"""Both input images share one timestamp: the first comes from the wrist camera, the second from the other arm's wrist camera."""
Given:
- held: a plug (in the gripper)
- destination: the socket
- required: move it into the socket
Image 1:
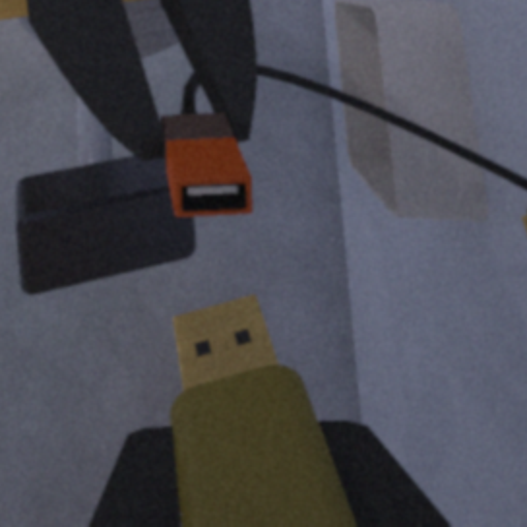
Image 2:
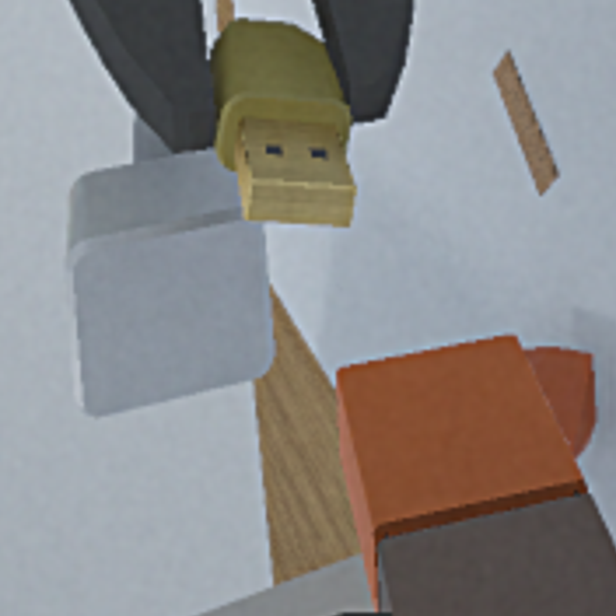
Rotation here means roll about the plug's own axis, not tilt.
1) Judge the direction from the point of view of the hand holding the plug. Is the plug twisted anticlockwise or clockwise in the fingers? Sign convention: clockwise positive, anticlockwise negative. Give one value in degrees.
-13
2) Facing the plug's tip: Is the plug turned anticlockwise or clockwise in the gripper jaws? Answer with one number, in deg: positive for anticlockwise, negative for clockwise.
-13
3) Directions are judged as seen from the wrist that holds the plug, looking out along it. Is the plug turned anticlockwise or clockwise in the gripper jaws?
anticlockwise
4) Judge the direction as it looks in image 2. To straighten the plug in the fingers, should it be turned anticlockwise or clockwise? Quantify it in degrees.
anticlockwise, 13°
